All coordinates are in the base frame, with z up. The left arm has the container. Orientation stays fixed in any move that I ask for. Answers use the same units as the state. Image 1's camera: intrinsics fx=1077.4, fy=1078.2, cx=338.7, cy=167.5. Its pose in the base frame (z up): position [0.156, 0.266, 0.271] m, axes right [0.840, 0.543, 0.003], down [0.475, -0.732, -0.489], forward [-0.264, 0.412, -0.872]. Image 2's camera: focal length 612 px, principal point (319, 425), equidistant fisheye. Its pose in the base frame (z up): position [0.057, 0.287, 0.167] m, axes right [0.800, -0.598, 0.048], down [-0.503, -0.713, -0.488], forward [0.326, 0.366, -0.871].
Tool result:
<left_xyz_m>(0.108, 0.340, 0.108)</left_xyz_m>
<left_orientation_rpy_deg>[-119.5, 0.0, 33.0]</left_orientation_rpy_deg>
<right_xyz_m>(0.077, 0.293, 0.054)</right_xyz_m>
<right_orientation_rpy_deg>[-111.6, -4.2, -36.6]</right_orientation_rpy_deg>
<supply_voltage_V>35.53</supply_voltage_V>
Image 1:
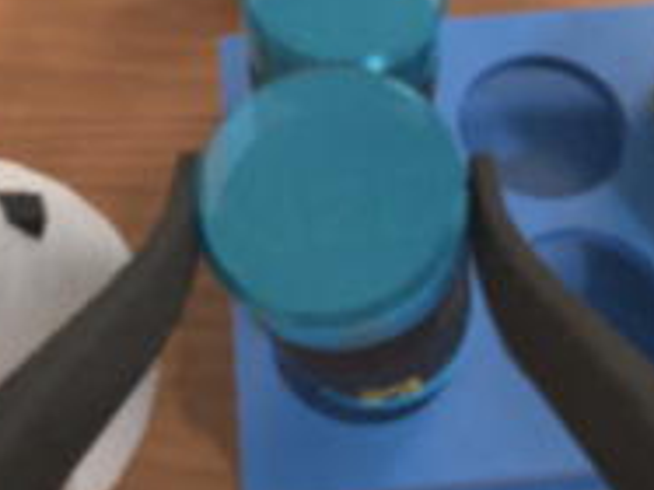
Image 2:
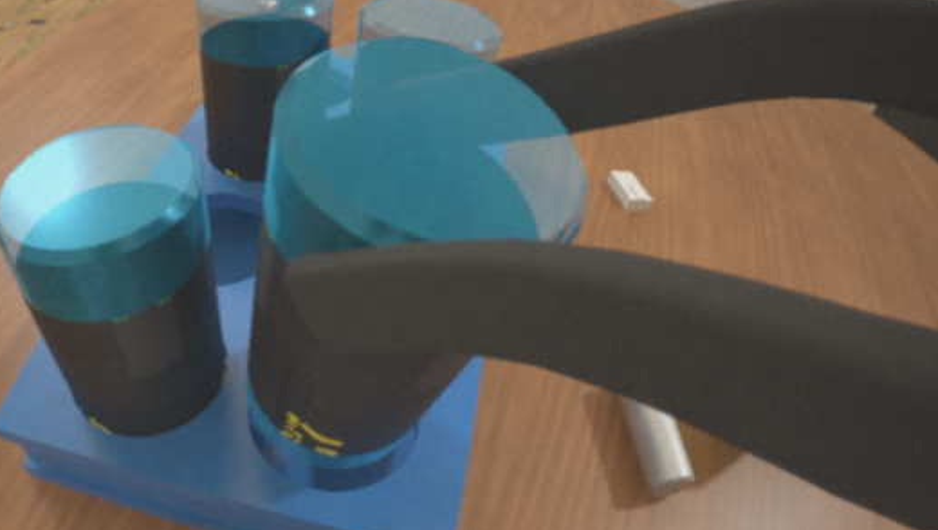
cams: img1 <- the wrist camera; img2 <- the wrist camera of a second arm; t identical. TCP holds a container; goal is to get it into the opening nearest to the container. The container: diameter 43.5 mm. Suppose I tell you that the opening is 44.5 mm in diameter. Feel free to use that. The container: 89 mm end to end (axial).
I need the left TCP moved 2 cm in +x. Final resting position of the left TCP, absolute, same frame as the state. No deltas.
(0.128, 0.340, 0.108)
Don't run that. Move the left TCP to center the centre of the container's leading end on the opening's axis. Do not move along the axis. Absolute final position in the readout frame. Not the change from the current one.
(0.107, 0.337, 0.108)
